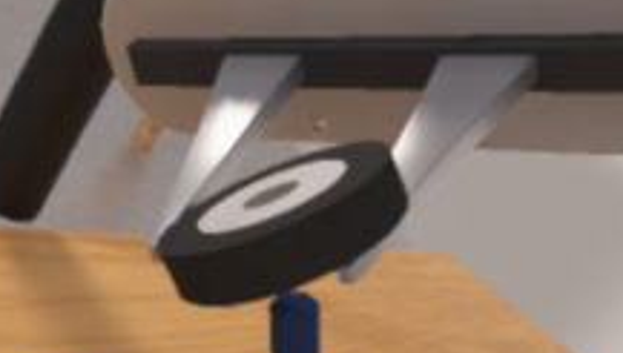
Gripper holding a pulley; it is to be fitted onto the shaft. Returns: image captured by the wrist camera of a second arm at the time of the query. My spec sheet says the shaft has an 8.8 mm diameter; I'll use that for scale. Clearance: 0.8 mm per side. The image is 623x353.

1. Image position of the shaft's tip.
[294, 297]
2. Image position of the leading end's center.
[292, 245]
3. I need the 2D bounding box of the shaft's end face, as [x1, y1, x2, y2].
[277, 291, 311, 303]
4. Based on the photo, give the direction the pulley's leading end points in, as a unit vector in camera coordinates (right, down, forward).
[0.38, 0.86, 0.33]
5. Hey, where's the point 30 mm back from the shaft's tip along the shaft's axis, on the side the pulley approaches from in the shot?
[289, 122]
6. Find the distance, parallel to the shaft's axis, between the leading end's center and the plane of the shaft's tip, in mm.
8.7 mm
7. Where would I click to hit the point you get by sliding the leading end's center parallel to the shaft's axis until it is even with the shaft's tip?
[293, 293]
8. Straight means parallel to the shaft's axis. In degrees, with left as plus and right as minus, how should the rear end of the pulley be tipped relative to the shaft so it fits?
-20.5°
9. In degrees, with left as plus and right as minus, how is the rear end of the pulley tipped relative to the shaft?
+20.5°
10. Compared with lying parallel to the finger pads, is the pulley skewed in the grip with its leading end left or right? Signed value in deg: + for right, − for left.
+18.6
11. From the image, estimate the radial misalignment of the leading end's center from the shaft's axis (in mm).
1.8
